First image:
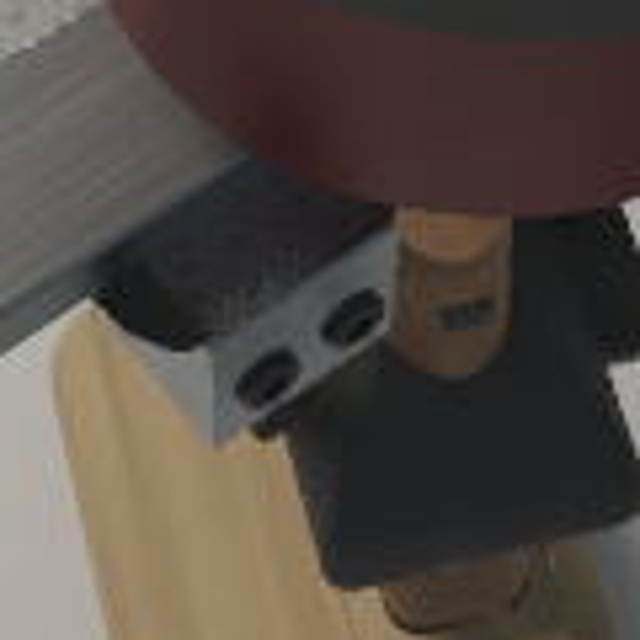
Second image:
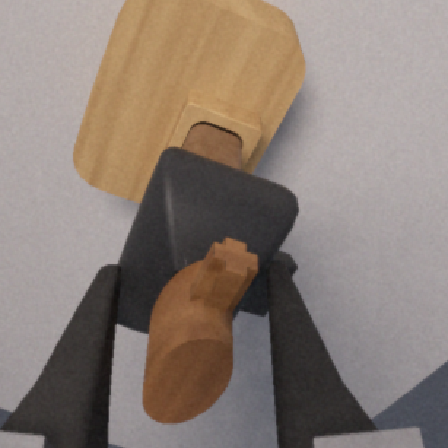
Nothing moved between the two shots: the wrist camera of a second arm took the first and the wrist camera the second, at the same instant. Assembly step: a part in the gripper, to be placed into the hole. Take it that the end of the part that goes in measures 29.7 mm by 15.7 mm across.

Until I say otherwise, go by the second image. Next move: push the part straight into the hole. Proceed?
Yes. It's lined up and straight, so push it straight in.
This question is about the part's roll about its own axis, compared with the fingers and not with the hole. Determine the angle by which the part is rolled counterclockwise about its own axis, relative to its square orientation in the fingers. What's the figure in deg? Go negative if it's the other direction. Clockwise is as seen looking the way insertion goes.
-24
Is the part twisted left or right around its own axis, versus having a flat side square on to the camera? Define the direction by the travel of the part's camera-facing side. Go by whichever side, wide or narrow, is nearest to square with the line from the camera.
Right
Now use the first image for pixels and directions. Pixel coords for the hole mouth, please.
(430, 508)
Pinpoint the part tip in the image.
(429, 508)
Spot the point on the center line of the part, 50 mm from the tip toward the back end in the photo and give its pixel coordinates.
(421, 263)
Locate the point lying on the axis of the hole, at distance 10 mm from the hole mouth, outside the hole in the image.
(429, 465)
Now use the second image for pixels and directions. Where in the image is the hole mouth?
(201, 168)
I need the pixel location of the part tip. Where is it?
(201, 168)
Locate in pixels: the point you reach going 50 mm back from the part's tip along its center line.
(190, 294)
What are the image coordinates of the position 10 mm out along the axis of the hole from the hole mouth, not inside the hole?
(199, 188)
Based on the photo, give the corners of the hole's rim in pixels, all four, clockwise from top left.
(195, 116), (247, 137), (208, 213), (159, 197)
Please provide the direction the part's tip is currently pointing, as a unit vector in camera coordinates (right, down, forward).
[-0.11, -0.59, 0.80]
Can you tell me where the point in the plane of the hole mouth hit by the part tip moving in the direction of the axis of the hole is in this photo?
(201, 168)
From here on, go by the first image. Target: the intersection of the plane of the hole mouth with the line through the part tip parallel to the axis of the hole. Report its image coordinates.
(429, 509)
